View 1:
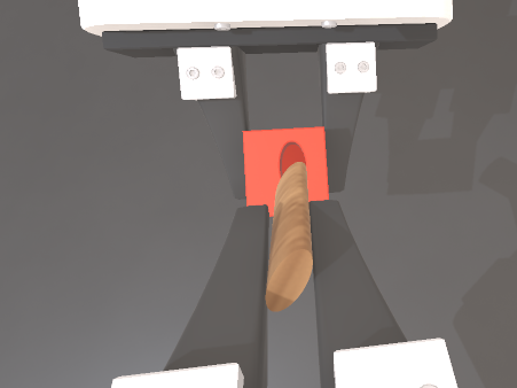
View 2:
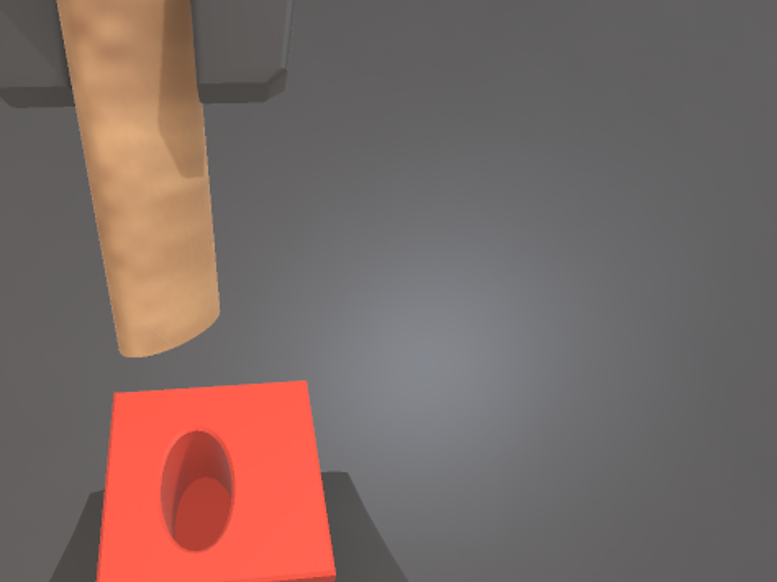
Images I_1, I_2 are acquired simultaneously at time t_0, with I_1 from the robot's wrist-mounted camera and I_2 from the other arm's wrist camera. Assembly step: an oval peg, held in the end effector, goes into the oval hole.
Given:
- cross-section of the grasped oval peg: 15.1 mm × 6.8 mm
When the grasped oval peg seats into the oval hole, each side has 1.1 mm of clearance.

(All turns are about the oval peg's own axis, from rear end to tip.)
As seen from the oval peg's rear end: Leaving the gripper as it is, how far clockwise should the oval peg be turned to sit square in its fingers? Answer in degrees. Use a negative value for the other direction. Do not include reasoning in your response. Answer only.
-28
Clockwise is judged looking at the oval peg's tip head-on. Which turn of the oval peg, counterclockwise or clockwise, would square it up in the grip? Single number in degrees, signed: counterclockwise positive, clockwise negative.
-28
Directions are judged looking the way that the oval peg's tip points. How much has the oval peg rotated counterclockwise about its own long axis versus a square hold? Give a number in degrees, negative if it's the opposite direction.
-28
